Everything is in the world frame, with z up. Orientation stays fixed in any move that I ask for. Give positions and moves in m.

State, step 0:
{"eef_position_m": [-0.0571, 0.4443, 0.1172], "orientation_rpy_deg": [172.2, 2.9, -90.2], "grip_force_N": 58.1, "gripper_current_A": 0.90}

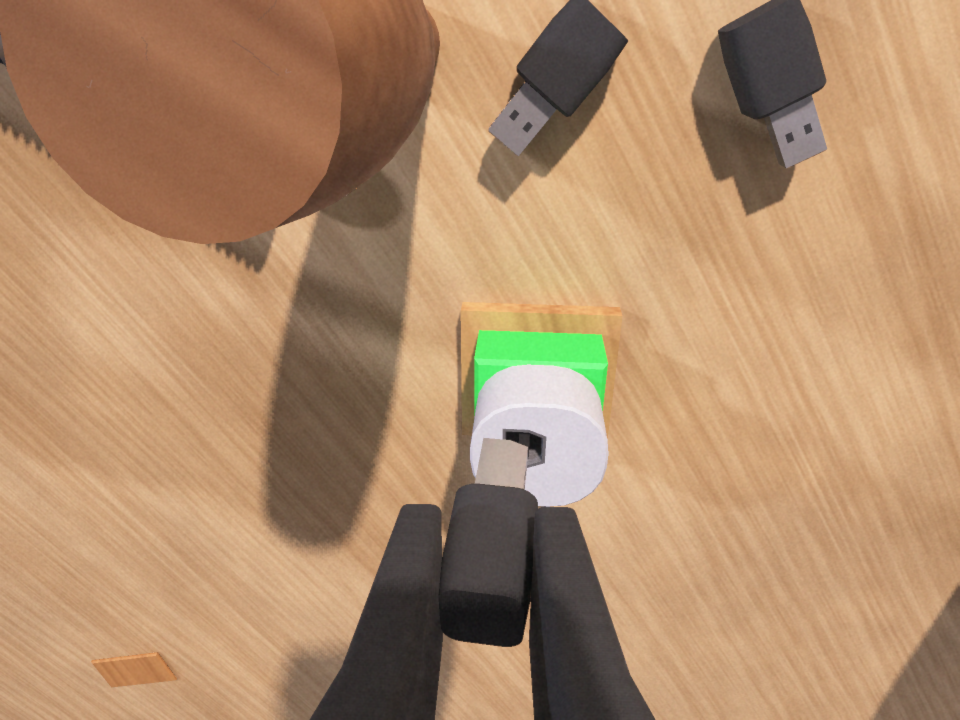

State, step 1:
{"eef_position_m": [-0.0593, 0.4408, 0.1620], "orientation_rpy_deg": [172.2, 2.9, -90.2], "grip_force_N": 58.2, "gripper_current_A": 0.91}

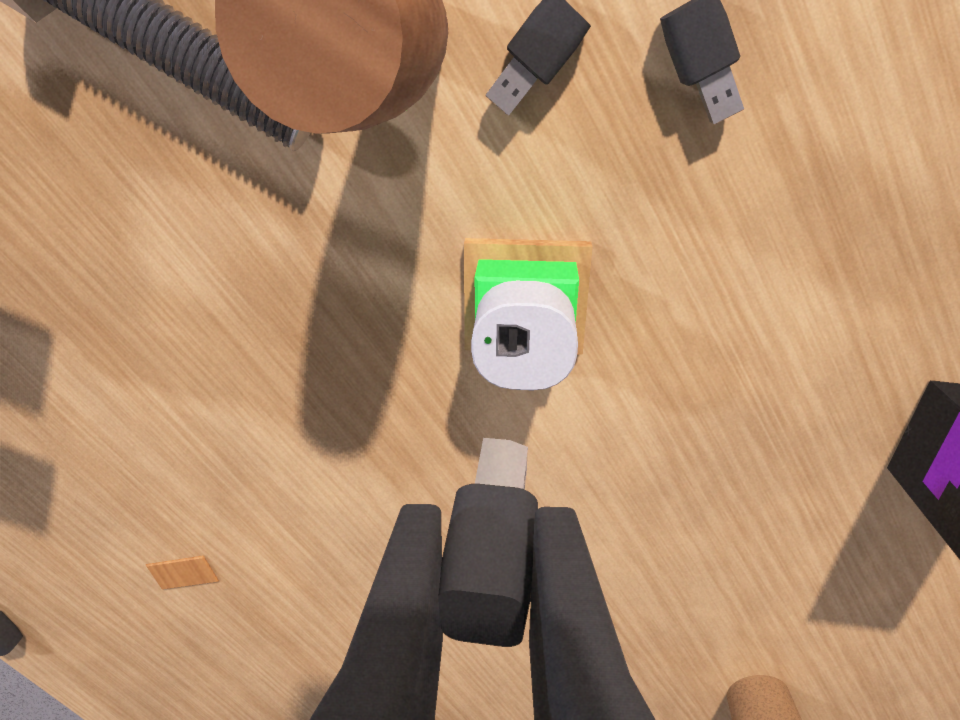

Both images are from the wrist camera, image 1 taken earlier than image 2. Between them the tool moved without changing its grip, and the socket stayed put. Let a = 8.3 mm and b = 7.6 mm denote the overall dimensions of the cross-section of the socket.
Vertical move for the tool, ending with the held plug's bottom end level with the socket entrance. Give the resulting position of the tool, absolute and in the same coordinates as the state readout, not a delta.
[-0.0593, 0.4408, 0.0971]

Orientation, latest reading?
[172.2, 2.9, -90.2]

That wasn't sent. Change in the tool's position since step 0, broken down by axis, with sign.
[-0.0022, -0.0035, 0.0448]

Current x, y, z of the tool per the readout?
[-0.0593, 0.4408, 0.1620]

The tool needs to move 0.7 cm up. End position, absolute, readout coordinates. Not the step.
[-0.0593, 0.4408, 0.1690]
